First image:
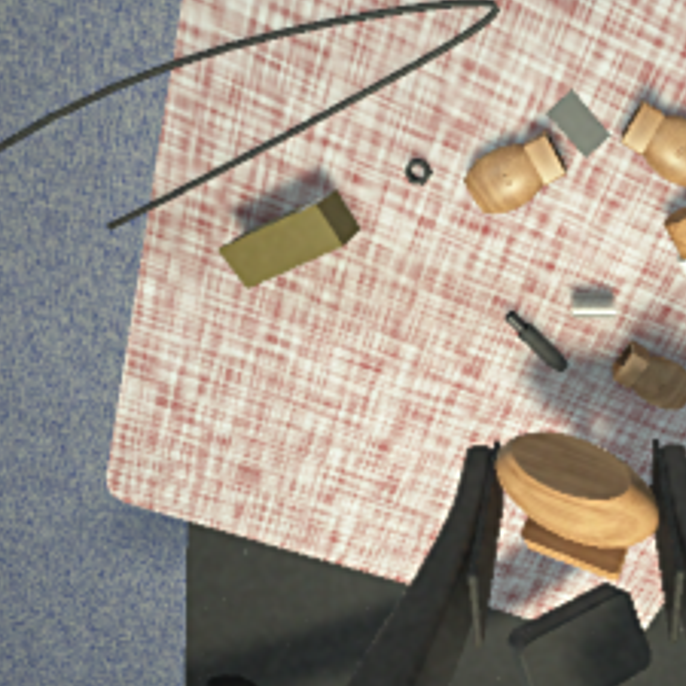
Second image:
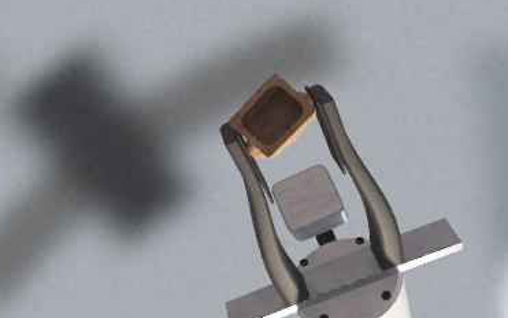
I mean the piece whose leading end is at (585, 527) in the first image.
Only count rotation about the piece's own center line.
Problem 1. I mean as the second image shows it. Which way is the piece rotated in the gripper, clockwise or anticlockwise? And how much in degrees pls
anticlockwise, 21.9 deg
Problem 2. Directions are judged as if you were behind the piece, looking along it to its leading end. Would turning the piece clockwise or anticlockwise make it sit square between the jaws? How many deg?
anticlockwise, 21.9 deg
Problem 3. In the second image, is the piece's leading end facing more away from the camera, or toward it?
toward
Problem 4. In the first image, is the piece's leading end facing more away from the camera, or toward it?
away
